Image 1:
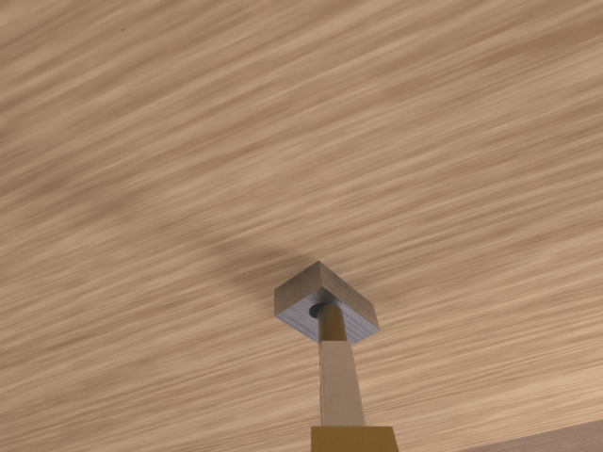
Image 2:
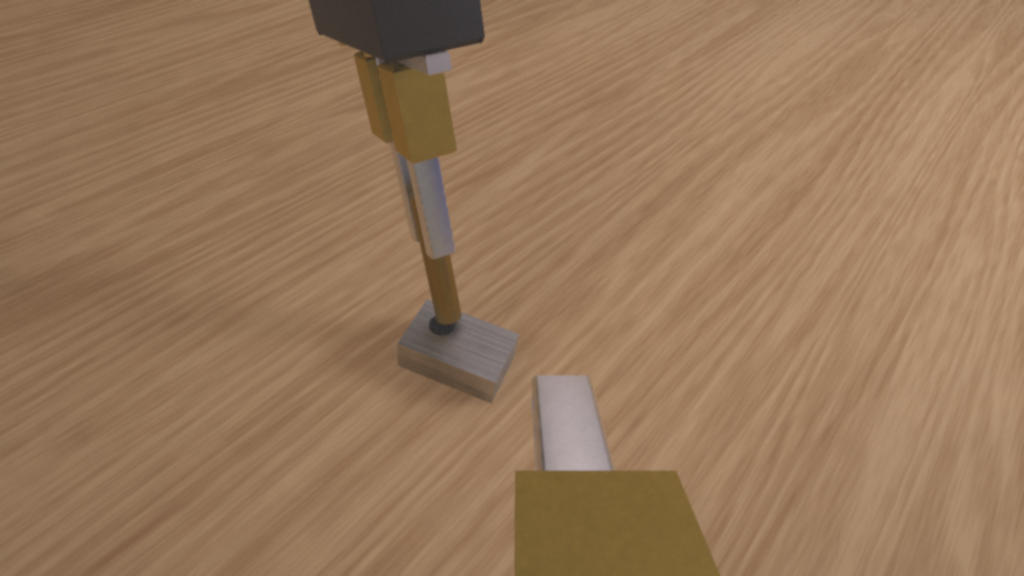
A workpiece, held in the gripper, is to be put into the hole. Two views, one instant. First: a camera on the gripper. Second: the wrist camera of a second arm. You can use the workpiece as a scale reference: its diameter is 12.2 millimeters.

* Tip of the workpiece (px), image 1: (330, 315)
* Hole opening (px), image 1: (321, 311)
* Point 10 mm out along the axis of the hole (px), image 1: (323, 328)
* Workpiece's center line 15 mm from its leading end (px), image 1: (332, 334)
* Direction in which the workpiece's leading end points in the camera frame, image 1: [0.00, -0.31, 0.95]
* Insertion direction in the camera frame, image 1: [-0.08, -0.63, 0.77]
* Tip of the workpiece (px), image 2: (448, 316)
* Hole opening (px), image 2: (441, 325)
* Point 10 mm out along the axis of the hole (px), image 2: (442, 311)
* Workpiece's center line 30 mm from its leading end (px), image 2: (437, 261)
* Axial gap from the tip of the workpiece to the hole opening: 3 mm
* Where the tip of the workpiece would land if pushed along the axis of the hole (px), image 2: (448, 321)
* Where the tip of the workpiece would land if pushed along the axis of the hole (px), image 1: (329, 309)
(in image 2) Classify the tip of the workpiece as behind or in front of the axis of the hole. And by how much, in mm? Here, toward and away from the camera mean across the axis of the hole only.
Behind, 2 mm
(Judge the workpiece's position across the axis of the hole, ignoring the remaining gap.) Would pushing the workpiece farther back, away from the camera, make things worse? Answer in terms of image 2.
Yes
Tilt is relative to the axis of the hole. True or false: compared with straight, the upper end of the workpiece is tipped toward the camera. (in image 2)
False
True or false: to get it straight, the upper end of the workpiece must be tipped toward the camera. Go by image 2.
True
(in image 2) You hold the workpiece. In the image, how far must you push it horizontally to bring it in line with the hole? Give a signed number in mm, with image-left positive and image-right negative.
+3 mm
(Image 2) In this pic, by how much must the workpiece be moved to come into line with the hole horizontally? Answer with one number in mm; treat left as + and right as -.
+3 mm
